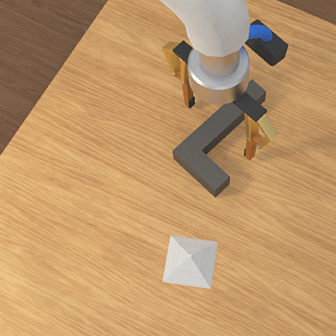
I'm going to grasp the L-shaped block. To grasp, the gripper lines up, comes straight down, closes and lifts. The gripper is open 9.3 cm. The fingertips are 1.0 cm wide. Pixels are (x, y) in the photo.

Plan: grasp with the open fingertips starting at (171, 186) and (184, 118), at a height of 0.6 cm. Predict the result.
It slips out as the fingers close.
